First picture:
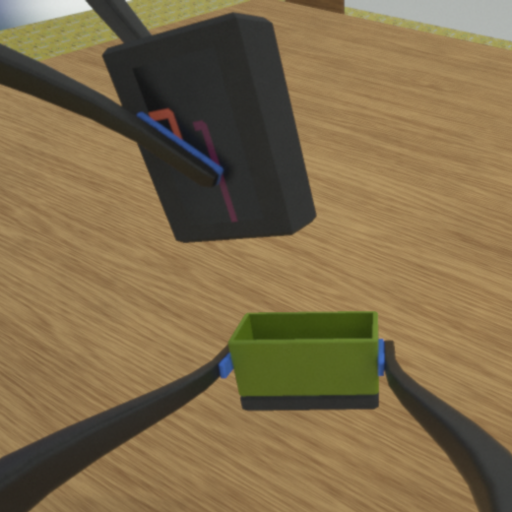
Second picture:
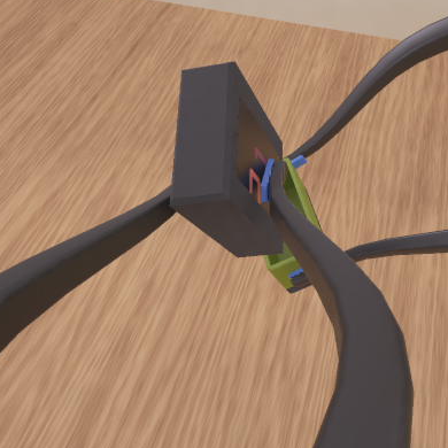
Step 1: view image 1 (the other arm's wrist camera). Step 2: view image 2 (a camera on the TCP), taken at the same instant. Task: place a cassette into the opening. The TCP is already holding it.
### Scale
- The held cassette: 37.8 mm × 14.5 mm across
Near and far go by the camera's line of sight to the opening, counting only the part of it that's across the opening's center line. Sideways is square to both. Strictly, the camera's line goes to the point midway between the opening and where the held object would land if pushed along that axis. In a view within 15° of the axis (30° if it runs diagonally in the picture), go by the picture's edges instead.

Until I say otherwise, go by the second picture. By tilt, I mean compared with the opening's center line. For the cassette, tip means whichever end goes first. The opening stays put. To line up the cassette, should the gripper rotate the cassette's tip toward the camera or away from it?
Rotate the tip 8° toward the camera.
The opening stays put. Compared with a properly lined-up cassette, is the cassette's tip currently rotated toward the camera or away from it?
The tip is rotated 8° away from the camera.
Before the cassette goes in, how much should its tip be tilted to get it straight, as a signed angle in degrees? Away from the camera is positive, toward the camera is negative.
-8°
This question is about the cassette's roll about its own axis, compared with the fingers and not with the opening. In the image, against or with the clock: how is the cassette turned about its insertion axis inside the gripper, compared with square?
against the clock
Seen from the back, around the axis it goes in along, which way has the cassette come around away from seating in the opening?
Clockwise
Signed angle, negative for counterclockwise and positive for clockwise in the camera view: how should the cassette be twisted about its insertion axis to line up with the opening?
-18°
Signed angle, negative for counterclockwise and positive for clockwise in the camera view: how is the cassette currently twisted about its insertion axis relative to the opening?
18°
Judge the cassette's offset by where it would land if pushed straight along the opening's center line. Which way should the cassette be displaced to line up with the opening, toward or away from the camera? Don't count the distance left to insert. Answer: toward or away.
away
